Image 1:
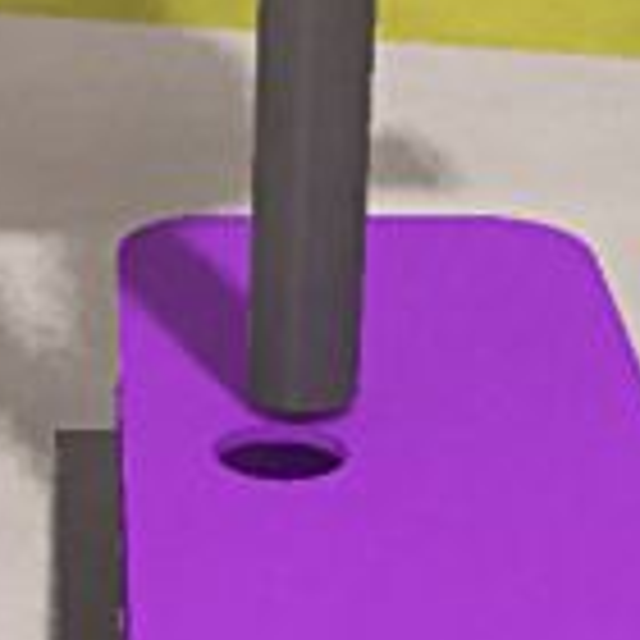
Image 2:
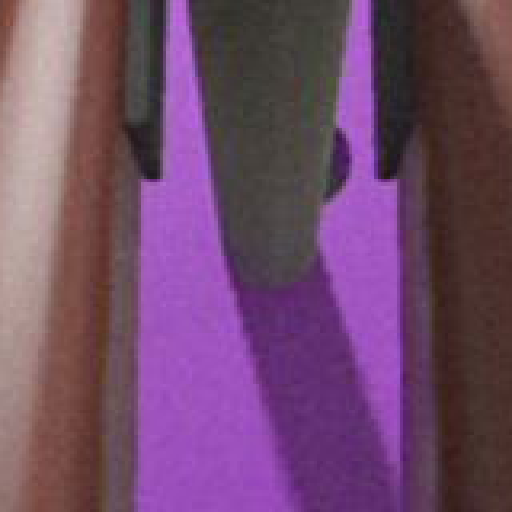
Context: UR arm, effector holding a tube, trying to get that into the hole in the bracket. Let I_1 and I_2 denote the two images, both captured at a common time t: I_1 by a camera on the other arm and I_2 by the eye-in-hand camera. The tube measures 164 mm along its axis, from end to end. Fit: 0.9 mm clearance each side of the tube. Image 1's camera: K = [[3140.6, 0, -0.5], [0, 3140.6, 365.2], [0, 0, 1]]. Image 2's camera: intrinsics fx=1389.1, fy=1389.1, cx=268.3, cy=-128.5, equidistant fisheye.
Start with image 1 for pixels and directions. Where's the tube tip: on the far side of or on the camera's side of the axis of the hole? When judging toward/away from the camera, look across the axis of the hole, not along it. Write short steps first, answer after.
Image 1: tip at (302, 388), hole at (280, 451)
Image 2: tip at (268, 240), hole at (297, 159)
Let g be the gap along the axis, d the offset away from image 1's camera, and s the offset to the right in image 1
s ≈ 1.8 mm
In image 1 it looks 6.2 mm out along the axis: 0.91 g + 0.42 d = 6.2
In image 2 it looks -9.5 mm out along the axis: 0.28 g - 0.96 d + 0.07 s = -9.5
Solving: g = 1.9 mm, d = 10.6 mm
Final answer: Far side
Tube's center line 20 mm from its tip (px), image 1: (309, 194)
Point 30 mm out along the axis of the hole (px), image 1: (291, 151)
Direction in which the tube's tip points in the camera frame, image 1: [0.00, 0.92, 0.40]
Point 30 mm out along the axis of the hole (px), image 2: (303, 73)
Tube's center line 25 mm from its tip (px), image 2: (268, 183)
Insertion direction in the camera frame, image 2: [0.00, 0.47, 0.88]
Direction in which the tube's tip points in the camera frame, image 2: [0.00, 0.47, 0.88]
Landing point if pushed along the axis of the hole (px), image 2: (268, 244)
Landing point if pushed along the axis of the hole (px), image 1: (301, 406)

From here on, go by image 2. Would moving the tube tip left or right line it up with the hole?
Right

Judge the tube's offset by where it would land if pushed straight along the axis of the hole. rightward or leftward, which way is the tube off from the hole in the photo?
leftward

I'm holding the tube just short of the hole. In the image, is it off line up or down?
down
